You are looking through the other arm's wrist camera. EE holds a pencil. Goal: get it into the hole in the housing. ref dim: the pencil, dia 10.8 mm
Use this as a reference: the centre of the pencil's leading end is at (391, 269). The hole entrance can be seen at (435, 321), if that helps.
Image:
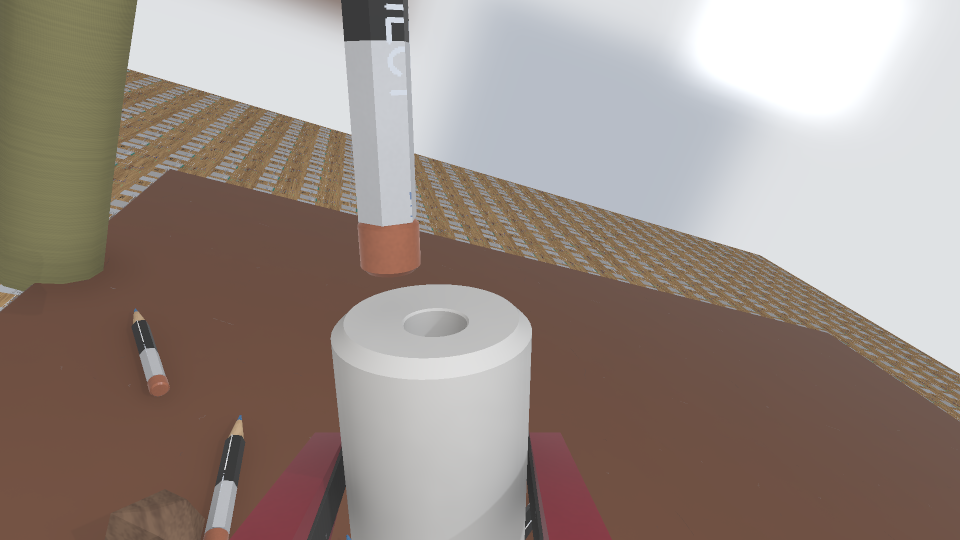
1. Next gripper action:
Move the pencil 7.5 mm right and 6.0 mm towards the camera. Then push it straight in.
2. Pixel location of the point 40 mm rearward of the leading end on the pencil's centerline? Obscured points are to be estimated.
(377, 29)
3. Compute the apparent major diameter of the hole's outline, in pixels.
63 px
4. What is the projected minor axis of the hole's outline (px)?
27 px
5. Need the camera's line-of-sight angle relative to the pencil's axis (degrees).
71°
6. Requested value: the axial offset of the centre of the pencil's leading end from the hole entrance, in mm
8.2 mm
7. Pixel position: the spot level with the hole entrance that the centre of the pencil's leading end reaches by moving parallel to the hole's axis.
(393, 310)
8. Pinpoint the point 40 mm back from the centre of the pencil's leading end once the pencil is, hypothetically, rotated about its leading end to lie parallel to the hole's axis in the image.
(377, 29)
